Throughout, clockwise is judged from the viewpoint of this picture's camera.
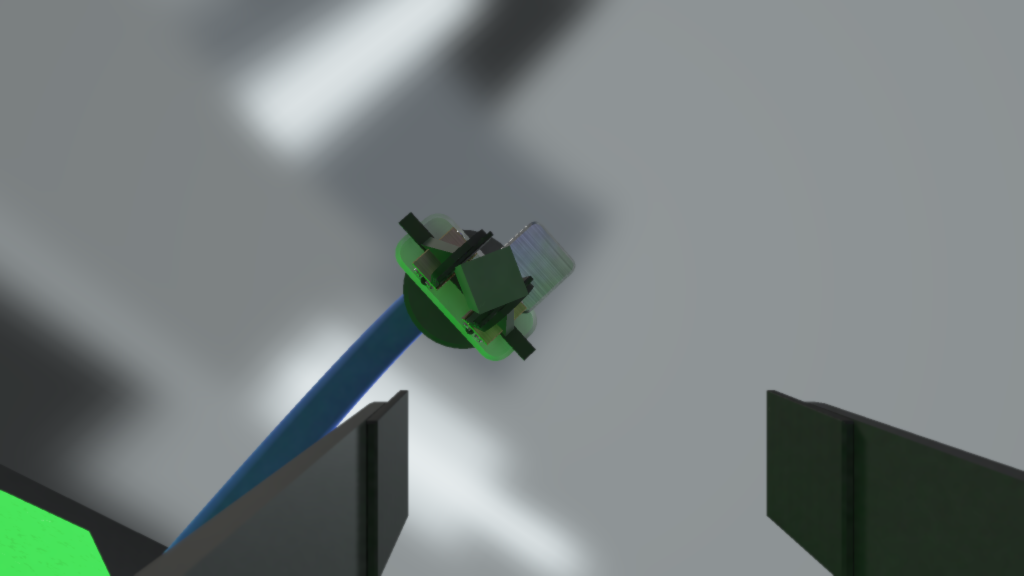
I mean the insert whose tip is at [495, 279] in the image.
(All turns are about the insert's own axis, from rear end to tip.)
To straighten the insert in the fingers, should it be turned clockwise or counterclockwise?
Counterclockwise
